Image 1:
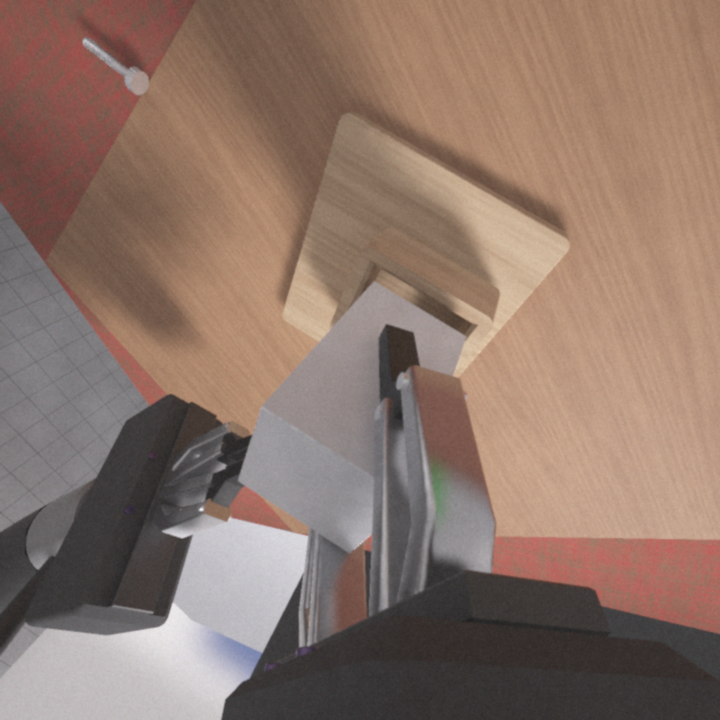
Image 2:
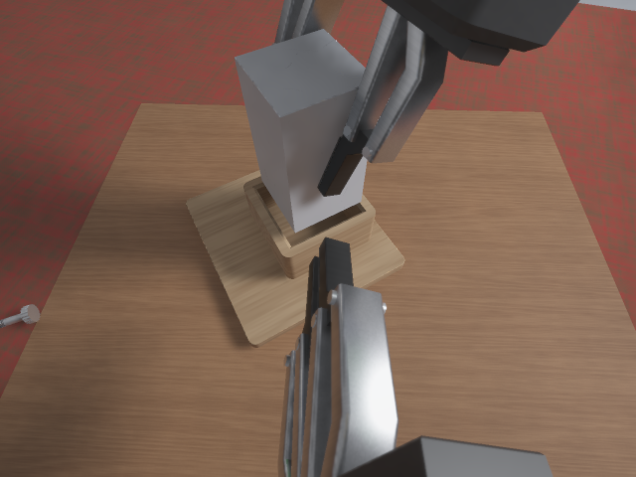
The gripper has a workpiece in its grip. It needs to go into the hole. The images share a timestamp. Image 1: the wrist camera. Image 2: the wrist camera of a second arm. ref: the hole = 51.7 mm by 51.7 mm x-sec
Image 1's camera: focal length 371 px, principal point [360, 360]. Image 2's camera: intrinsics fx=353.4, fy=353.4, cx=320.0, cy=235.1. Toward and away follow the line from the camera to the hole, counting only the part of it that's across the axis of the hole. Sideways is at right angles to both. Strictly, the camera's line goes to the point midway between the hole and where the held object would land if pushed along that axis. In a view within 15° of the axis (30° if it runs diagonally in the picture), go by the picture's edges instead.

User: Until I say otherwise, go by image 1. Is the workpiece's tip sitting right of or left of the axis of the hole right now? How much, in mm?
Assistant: right, 2.3 mm

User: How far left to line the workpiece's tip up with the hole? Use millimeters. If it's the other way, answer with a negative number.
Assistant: +2.3

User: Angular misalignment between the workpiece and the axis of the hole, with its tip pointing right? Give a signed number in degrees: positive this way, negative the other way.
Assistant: 0
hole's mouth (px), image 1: [397, 335]
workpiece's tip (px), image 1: [397, 344]
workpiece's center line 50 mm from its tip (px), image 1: [356, 413]
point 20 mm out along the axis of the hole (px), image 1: [383, 358]
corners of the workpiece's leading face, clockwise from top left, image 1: [374, 280], [466, 336], [416, 398], [340, 351]
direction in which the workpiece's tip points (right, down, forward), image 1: [0.39, -0.55, 0.74]
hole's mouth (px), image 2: [307, 198]
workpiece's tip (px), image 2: [310, 191]
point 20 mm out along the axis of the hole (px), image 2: [306, 178]
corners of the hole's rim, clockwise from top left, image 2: [255, 187], [322, 159], [362, 210], [290, 244]
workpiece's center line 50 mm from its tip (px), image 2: [307, 131]
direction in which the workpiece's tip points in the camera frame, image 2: [0.01, 0.53, 0.85]
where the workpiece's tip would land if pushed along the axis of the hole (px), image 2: [310, 197]
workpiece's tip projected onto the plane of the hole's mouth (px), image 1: [401, 338]
